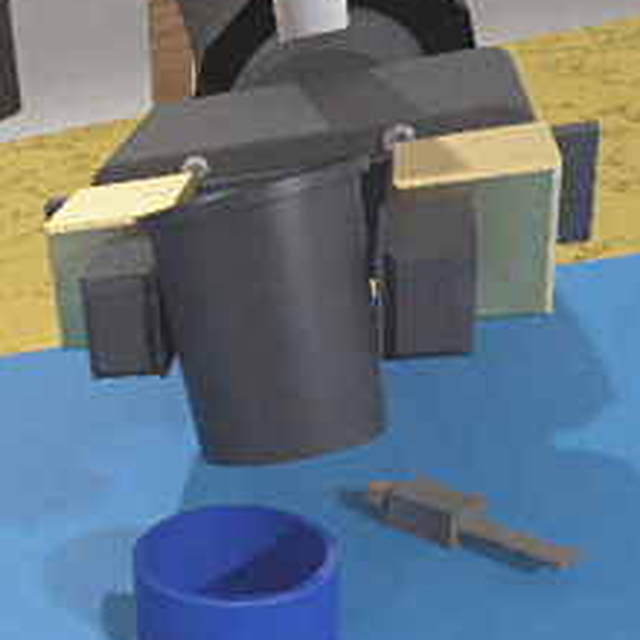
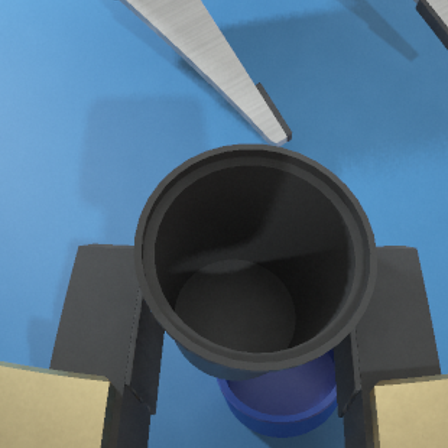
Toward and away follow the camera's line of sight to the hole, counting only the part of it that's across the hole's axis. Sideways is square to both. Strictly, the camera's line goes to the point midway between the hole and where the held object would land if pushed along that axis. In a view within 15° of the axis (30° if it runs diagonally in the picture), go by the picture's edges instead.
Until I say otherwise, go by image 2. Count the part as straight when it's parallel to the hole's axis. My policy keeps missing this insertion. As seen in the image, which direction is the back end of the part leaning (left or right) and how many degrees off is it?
Right, 9 degrees

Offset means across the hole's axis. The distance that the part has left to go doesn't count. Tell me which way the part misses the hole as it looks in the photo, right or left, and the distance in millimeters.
Left, 9 millimeters

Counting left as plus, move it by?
-9 mm

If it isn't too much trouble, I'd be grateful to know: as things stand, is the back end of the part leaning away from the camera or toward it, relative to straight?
Toward

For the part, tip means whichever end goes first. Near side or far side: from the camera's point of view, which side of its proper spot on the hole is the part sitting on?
Far side

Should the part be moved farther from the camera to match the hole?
No

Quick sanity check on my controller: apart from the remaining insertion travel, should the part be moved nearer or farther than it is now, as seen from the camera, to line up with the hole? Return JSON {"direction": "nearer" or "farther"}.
{"direction": "nearer"}
